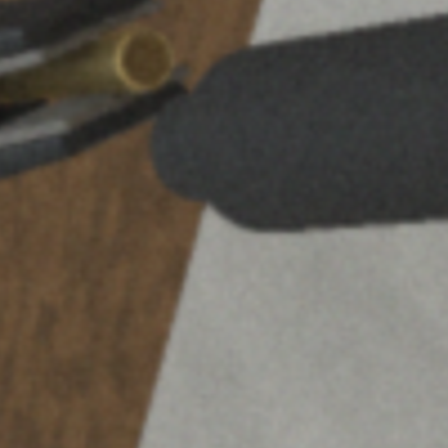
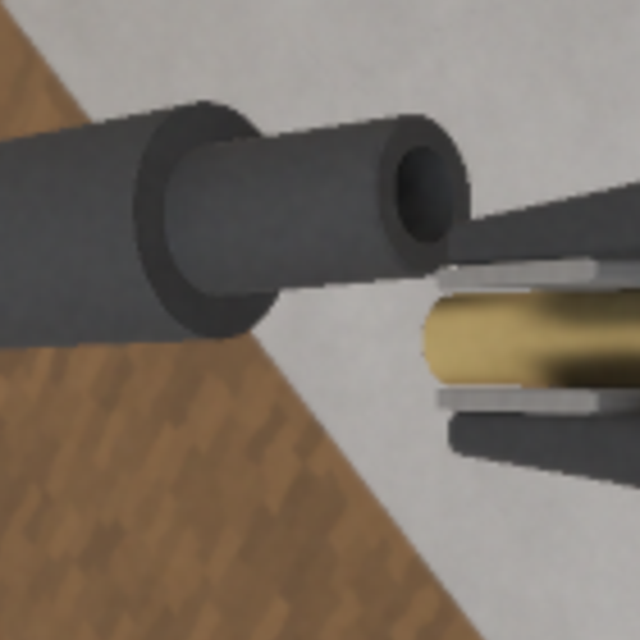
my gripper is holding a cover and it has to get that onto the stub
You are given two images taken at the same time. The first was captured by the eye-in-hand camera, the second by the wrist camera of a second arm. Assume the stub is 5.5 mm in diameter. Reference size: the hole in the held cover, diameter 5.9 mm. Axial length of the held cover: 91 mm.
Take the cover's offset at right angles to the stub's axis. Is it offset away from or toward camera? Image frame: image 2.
Away
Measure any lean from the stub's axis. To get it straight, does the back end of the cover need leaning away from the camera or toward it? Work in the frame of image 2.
Away from the camera
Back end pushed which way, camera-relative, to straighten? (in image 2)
Away from the camera.
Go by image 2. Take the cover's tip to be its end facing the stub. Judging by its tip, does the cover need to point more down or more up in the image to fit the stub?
down
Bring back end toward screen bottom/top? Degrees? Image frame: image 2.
Toward screen top, 3°
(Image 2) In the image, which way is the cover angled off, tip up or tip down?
Tip up
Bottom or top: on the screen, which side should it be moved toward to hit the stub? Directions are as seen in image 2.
bottom
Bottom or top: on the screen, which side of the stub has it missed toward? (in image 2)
top
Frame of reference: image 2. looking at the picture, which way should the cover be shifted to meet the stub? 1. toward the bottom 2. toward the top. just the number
1
